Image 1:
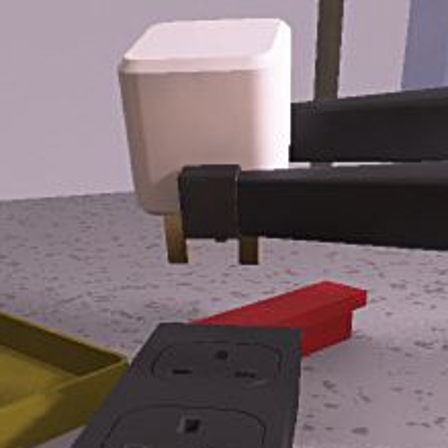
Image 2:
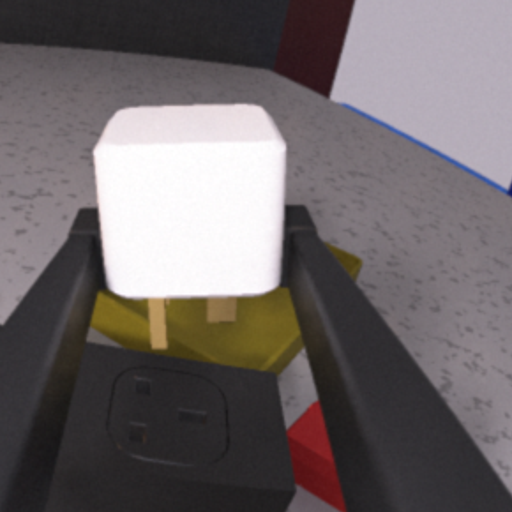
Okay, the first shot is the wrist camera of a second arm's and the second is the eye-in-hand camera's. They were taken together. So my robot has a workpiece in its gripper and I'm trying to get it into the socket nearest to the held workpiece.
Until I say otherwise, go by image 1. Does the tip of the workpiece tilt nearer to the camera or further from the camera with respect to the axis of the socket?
further
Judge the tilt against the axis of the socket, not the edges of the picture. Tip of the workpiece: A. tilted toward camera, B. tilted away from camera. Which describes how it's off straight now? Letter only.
B
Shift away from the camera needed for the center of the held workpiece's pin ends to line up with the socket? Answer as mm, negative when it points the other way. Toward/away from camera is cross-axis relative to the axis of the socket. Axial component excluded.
0.0
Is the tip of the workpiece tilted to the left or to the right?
The tip is tilted to the right.
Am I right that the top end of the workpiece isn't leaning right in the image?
Yes
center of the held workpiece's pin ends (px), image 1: (219, 247)
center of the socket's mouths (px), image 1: (217, 361)
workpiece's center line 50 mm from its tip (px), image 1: (208, 68)
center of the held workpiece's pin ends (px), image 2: (195, 319)
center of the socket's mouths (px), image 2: (169, 412)
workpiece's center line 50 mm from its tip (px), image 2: (190, 150)
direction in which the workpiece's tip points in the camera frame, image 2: [0.04, 0.91, 0.42]
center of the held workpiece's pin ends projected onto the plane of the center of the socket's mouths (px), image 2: (169, 415)
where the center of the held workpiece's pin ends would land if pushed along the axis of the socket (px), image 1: (220, 361)
